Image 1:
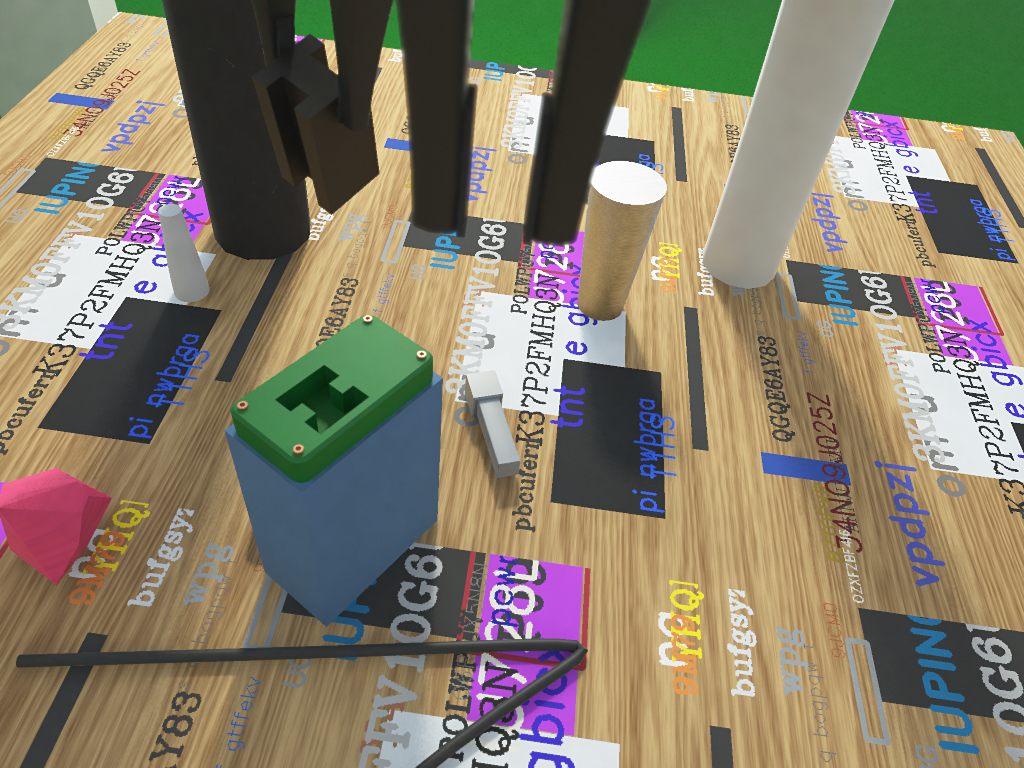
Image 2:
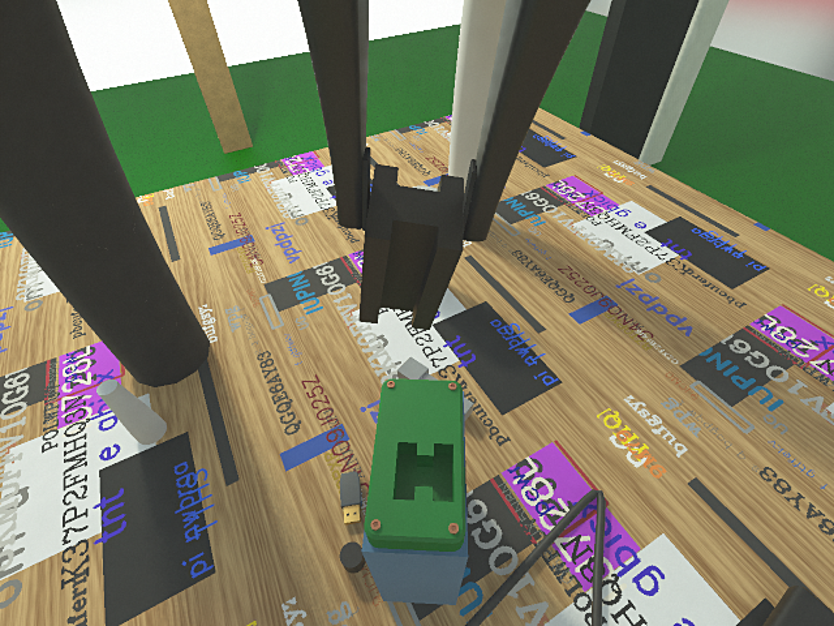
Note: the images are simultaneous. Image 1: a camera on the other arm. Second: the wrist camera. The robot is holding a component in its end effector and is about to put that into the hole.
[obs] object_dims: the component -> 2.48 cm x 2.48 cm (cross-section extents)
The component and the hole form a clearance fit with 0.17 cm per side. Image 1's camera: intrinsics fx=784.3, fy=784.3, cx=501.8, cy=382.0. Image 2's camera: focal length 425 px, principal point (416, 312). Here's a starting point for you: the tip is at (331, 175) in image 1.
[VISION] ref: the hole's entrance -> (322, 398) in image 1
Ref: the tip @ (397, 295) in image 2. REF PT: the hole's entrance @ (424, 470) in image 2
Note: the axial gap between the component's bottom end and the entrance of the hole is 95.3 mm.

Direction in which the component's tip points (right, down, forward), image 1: [-0.06, 0.41, 0.91]
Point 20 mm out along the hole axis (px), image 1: (318, 366)
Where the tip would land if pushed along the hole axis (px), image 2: (407, 424)
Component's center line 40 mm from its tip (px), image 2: (413, 224)
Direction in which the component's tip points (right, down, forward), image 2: [-0.15, 0.45, 0.88]
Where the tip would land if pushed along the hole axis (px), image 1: (347, 357)

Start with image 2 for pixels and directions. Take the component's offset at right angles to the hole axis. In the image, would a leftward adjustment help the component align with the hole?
No

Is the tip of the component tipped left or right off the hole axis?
Left

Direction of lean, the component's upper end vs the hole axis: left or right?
Right
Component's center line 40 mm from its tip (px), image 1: (313, 94)

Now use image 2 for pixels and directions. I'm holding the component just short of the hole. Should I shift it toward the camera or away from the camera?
I should shift it toward the camera.

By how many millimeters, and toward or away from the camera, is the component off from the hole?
25 mm away from the camera.
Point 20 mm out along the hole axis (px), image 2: (424, 452)

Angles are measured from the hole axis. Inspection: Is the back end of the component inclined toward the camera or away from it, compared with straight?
The back end is inclined 16.2° toward the camera.

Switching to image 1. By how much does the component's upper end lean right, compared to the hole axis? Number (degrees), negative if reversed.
-5.0
